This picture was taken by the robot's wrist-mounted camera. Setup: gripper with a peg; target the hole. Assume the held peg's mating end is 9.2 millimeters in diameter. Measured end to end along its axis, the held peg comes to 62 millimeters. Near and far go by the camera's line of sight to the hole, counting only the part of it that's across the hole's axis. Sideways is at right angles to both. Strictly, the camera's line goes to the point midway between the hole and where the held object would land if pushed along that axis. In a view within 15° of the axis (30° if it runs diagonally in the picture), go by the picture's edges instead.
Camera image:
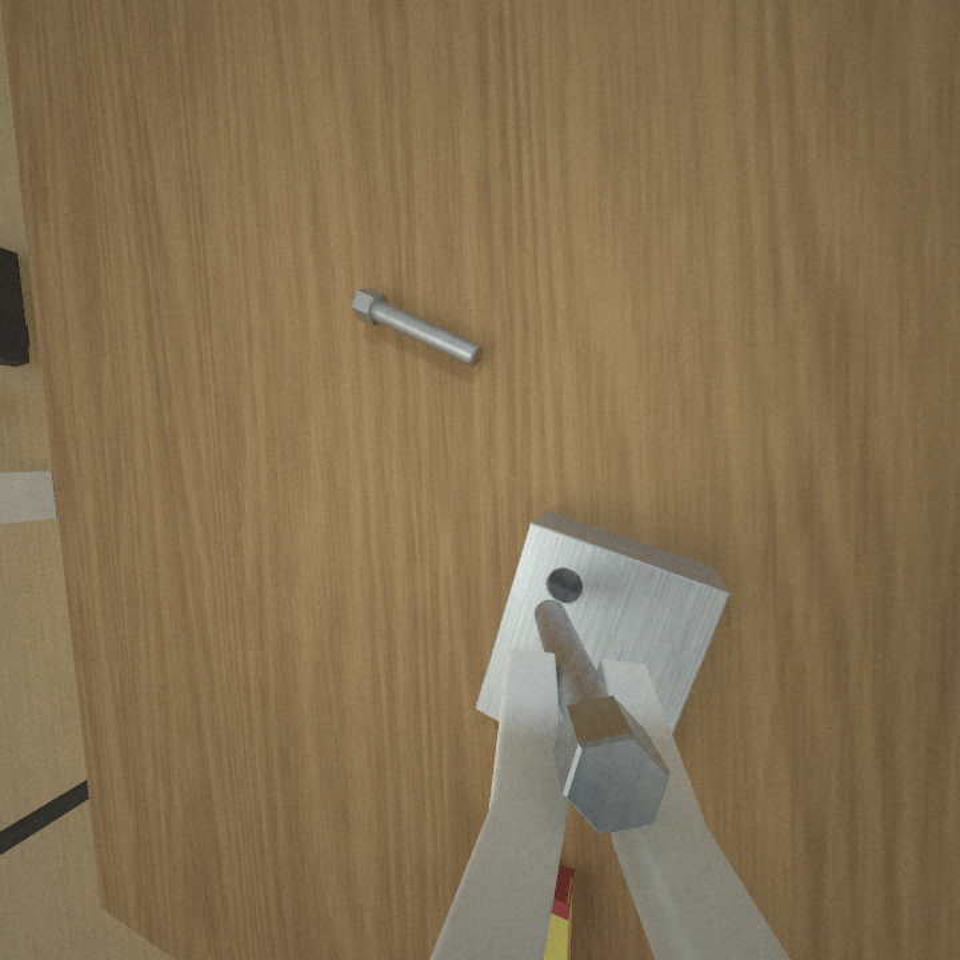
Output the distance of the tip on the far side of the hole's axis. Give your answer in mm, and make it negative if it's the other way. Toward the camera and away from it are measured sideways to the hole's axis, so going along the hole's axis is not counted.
+3.7

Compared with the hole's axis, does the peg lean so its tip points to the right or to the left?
left

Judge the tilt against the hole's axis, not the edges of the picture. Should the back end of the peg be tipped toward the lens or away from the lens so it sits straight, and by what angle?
Away from the lens, 11°

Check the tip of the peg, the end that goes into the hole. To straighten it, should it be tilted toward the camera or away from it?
Toward the camera
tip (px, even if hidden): [549, 614]
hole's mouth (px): [564, 586]
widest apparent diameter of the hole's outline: 37 px
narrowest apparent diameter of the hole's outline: 32 px
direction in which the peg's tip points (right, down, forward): [0.04, -0.02, 1.00]
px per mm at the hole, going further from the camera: 2.9
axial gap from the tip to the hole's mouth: 15.7 mm
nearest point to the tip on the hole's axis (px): [555, 603]
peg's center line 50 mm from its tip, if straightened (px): [490, 726]
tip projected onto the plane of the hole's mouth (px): [559, 595]
